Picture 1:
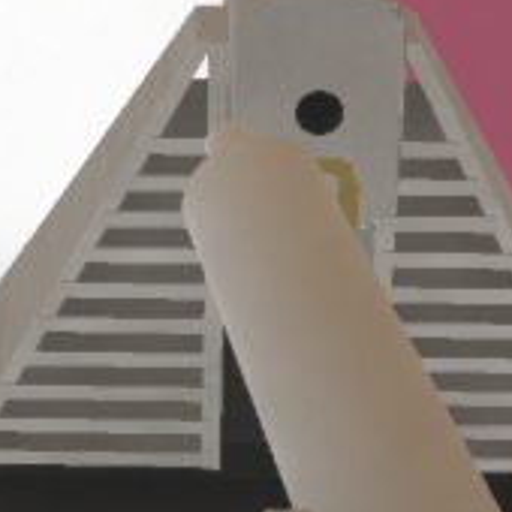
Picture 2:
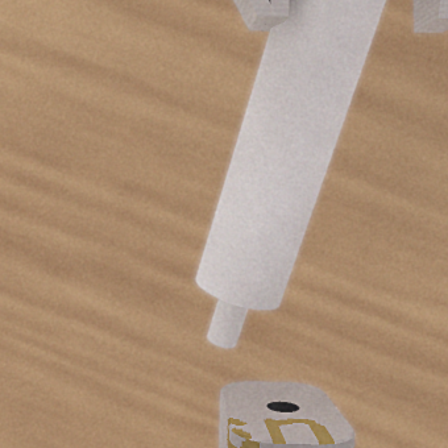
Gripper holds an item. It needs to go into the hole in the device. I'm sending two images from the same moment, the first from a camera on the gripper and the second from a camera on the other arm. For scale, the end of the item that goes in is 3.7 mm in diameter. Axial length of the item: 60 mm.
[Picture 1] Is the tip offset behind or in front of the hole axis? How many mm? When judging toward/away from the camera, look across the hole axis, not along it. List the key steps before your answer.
Picture 1: tip at [227, 139], hole at [319, 113]
Picture 2: tip at [221, 341], hole at [282, 406]
Let g be the gap along the axis, d the offset away from picture 1's camera, and s the offset to the right in picture 1
s ≈ -7.3 mm
In picture 1 it looks 0.7 mm out along the axis: 0.41 g + 0.91 d + 0.07 s = 0.7
In picture 2 it looks 7.2 mm out along the axis: 0.95 g - 0.31 d + 0.1 s = 7.2
Solving: g = 7.7 mm, d = -2.1 mm
Answer: In front, 2.1 mm
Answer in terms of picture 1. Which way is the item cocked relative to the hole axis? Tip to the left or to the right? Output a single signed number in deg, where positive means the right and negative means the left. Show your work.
Tip at [227, 139]
30 mm back along its center line: [361, 437]
If it were straight, that would be at [237, 363]
The difference has a component of 113.9 px to the right
At about 17.46 px/mm, that's 113.9 / 17.46 = 6.5 mm
Its rear end leans asin(6.5 / 30) = 13° that way, so its tip points to the left
Answer: -13
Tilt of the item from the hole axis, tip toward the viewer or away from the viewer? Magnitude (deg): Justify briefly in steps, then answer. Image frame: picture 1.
Tip at [227, 139]
30 mm back along its center line: [361, 437]
If it were straight, that would be at [237, 363]
The difference has a component of 101.9 px away from the viewer
At about 15.11 px/mm, that's 101.9 / 15.11 = 6.7 mm
Its rear end leans asin(6.7 / 30) = 13° that way, so its tip points toward the viewer
Answer: Toward, 13 degrees
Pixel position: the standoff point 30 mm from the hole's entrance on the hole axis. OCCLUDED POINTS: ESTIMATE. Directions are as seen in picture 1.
[357, 310]
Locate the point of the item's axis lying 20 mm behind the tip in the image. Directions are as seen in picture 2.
[272, 183]
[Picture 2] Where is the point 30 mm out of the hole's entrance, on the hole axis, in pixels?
[292, 155]
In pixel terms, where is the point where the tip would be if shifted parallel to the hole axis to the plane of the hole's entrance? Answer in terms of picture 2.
[219, 403]
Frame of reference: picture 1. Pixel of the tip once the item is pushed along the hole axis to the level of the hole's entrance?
[226, 99]
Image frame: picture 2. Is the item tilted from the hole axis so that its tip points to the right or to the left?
Left
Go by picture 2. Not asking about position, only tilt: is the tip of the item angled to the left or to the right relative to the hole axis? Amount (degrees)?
Left, 16 degrees
